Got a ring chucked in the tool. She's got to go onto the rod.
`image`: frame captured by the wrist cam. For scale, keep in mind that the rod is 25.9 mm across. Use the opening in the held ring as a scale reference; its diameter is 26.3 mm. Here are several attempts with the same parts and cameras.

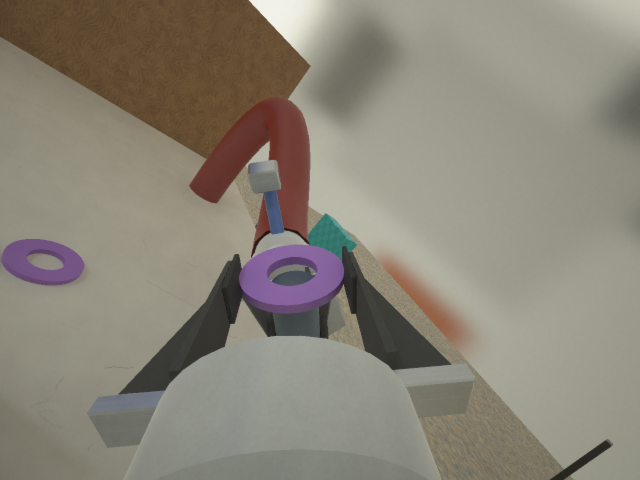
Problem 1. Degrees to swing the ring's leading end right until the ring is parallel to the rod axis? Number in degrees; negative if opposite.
0
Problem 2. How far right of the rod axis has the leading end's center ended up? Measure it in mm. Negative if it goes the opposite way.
0.0
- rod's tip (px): [293, 284]
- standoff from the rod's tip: 4.2 mm

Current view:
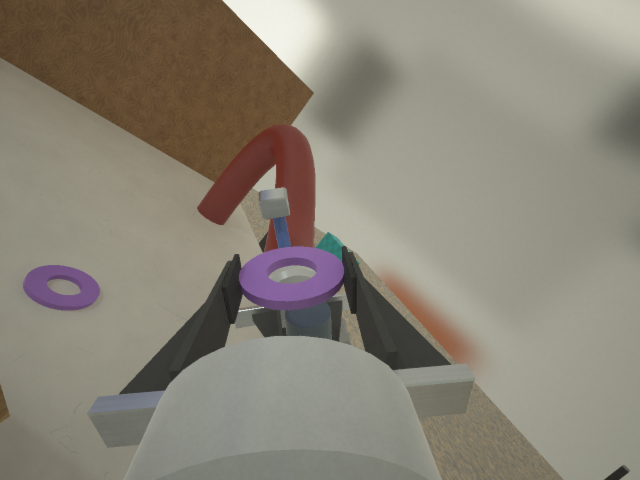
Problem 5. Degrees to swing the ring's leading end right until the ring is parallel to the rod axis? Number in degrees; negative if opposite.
1
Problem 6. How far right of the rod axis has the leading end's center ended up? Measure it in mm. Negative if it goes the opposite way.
-6.6
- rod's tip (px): [307, 311]
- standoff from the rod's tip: 23.1 mm

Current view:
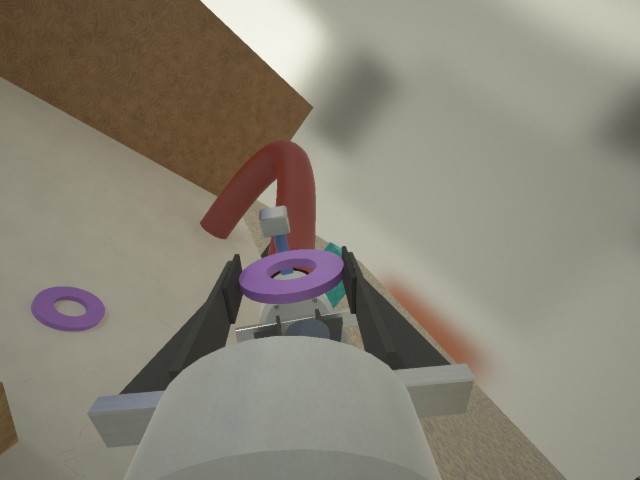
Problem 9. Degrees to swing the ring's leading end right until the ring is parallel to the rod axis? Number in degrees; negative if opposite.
-2
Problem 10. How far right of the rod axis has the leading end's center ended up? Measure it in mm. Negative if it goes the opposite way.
-4.2
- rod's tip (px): [306, 333]
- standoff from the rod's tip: 37.9 mm

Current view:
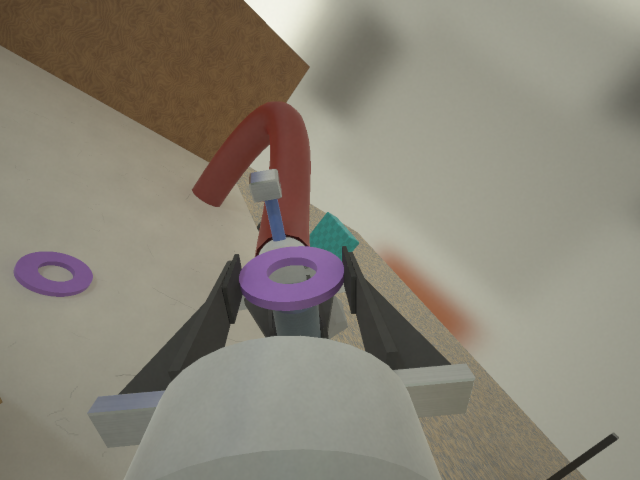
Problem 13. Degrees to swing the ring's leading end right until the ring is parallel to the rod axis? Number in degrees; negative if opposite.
1
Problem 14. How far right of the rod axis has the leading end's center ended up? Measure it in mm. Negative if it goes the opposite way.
0.4
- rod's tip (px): [294, 297]
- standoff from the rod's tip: 15.1 mm

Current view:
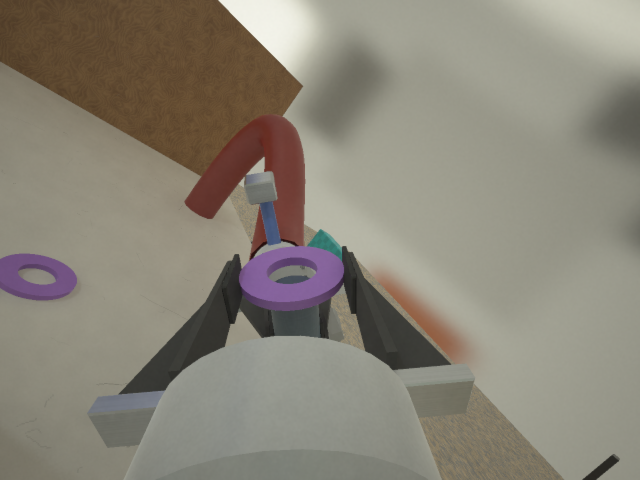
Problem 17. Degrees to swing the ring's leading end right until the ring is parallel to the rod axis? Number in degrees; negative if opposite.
0
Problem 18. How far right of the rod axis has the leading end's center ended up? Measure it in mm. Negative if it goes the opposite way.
0.5
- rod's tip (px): [293, 288]
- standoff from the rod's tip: 5.3 mm

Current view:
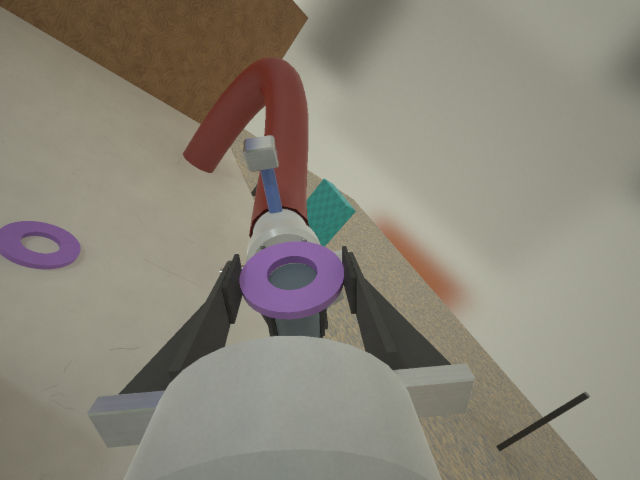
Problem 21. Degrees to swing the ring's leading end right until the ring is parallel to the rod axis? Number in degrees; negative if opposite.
0
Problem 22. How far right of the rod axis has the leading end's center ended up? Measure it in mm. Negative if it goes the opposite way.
0.0
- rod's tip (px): [293, 279]
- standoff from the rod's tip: 0.3 mm

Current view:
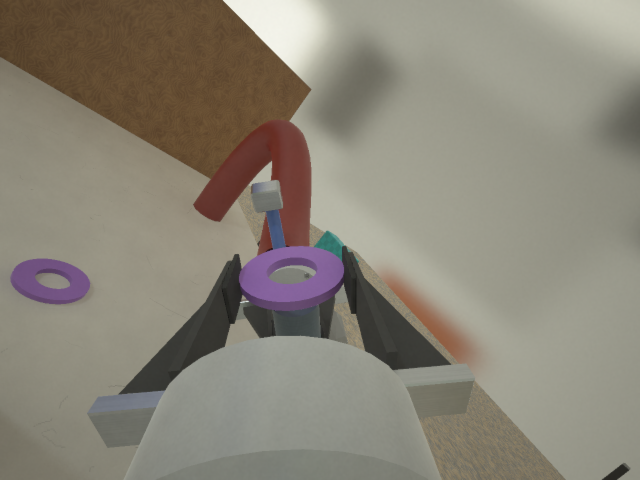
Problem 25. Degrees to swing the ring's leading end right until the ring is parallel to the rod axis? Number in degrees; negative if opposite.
0
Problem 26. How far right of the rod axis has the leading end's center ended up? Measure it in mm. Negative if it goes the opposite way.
0.0
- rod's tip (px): [295, 301]
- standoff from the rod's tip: 15.1 mm

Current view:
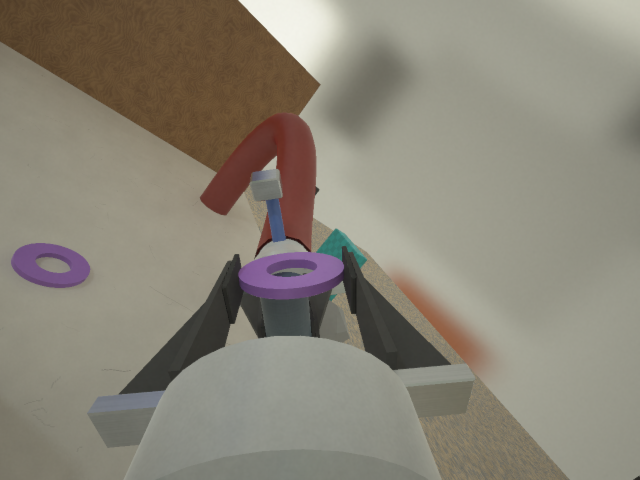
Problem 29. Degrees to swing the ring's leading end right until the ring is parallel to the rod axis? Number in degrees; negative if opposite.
2
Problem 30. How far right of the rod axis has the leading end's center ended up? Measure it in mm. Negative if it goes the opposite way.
5.3
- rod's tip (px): [283, 284]
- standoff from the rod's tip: 5.2 mm
